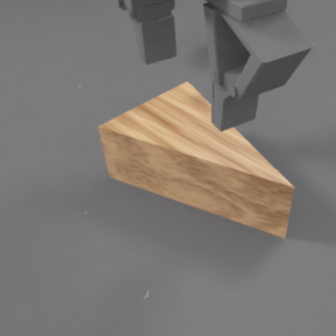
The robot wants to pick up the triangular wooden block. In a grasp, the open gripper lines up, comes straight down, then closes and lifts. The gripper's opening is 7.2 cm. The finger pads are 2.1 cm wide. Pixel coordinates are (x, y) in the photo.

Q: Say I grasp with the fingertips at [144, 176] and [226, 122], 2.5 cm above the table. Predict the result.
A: It's held firmly, and lifts cleanly.
